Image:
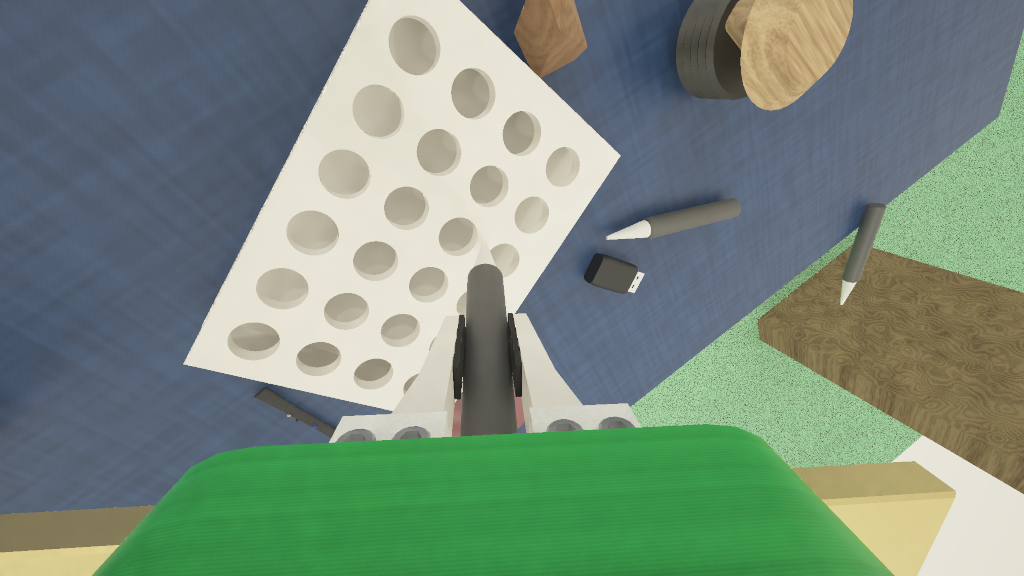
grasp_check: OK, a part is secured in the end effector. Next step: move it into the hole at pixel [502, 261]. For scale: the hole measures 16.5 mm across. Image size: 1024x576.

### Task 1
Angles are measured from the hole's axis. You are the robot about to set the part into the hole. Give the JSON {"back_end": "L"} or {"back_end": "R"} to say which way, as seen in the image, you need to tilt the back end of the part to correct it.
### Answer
{"back_end": "R"}

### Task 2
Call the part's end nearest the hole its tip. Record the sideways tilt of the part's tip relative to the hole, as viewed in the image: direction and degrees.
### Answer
Right, 19.2°

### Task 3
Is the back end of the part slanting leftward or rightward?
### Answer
It slants leftward.

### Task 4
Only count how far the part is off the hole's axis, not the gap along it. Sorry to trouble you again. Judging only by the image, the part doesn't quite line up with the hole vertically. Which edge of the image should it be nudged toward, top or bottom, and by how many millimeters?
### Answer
Bottom, 9.9 mm

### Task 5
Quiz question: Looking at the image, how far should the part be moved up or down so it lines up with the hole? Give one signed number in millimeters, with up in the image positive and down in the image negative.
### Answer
-9.9 mm

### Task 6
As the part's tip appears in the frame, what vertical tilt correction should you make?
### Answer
Tip tilted down

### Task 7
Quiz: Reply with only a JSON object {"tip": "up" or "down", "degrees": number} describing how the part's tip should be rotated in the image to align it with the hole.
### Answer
{"tip": "down", "degrees": 6.2}

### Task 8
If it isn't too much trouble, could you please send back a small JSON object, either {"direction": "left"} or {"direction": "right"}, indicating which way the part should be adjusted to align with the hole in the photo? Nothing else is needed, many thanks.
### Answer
{"direction": "right"}
